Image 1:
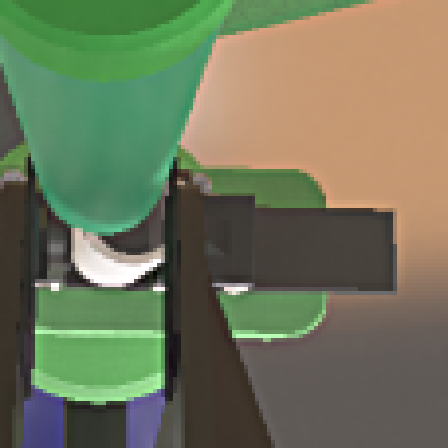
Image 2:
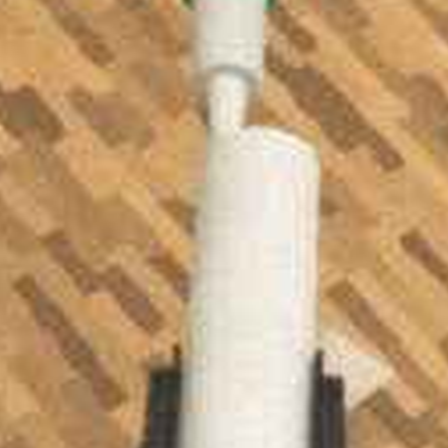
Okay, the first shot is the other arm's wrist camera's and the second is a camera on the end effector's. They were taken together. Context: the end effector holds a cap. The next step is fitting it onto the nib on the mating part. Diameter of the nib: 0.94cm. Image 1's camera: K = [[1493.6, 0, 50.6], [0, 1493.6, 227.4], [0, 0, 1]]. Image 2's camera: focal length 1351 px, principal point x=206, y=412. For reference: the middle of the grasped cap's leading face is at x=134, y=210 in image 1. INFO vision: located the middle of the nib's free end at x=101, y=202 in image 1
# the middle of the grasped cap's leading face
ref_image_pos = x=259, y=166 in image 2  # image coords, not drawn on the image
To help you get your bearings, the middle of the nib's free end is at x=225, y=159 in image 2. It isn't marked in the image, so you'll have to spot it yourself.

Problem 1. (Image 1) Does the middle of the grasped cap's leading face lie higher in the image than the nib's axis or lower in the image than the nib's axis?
lower

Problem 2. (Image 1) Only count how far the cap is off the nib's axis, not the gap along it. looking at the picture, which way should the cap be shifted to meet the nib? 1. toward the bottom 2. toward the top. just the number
2

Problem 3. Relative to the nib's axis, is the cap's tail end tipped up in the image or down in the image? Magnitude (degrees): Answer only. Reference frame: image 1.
1 deg up

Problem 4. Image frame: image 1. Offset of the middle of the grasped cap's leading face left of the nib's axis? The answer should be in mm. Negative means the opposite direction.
-4

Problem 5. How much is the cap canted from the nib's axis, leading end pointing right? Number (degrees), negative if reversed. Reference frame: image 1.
2

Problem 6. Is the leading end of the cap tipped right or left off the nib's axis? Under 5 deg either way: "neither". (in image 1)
neither

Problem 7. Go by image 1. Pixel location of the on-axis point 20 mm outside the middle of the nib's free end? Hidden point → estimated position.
x=101, y=218

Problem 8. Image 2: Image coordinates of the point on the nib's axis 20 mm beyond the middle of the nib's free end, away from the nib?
x=222, y=301

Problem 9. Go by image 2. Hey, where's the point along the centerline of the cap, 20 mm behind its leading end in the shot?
x=251, y=310

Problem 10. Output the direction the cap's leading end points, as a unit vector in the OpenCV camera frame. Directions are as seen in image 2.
[0.07, -0.86, 0.50]

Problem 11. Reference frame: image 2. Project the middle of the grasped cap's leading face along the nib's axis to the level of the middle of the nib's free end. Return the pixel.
x=259, y=155

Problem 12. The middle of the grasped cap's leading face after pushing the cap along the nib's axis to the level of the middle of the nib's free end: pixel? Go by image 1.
x=134, y=209

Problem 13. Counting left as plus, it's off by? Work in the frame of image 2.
-4 mm
